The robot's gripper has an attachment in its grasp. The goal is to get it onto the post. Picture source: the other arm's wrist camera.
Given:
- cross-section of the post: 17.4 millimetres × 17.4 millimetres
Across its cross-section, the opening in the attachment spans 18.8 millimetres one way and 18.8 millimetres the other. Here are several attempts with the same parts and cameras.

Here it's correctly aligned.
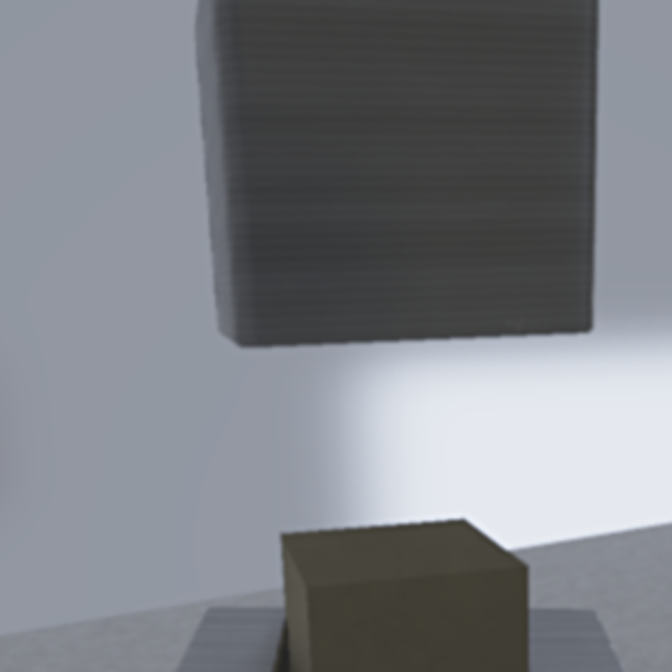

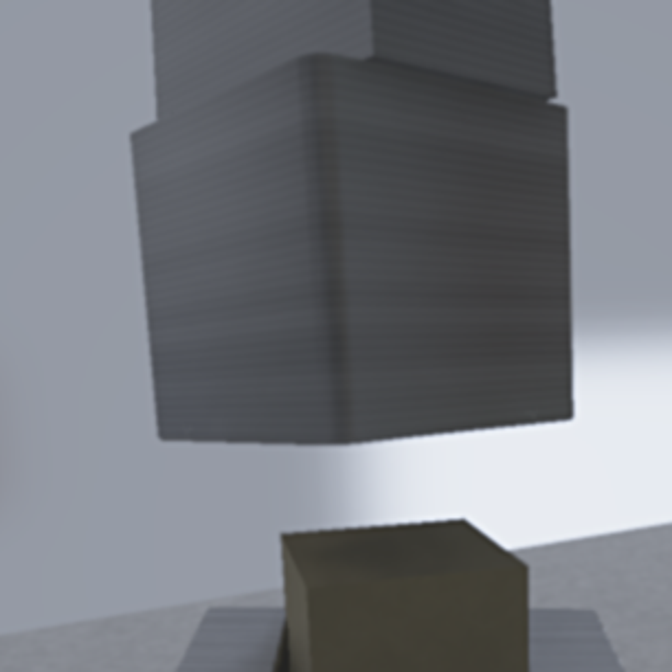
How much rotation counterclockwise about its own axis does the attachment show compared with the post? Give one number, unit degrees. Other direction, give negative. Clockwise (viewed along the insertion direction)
29
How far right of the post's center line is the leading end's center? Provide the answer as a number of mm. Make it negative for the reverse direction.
-2.2
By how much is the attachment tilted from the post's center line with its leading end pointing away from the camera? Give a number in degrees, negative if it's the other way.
-5
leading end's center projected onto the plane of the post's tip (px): (369, 546)

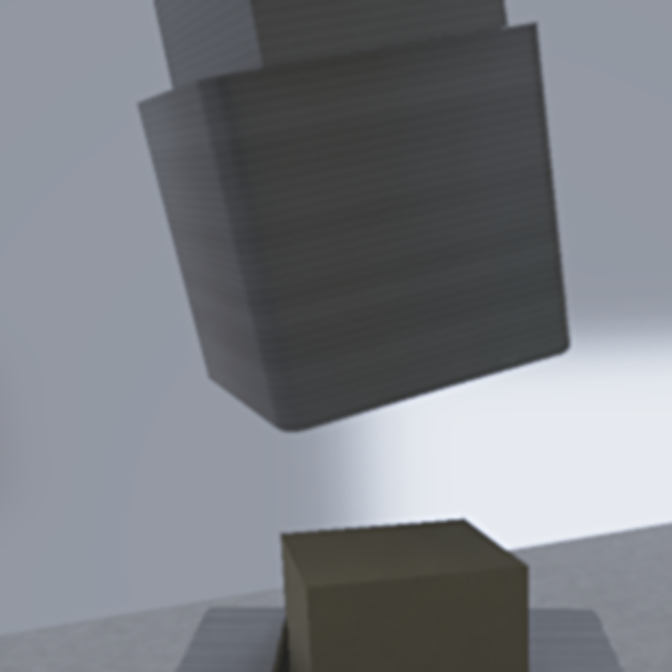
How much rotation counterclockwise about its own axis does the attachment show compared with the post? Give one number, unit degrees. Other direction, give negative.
10
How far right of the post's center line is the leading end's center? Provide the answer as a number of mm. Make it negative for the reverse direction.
-0.9
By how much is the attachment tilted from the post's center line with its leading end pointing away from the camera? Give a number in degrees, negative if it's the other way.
9
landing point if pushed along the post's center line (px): (384, 527)
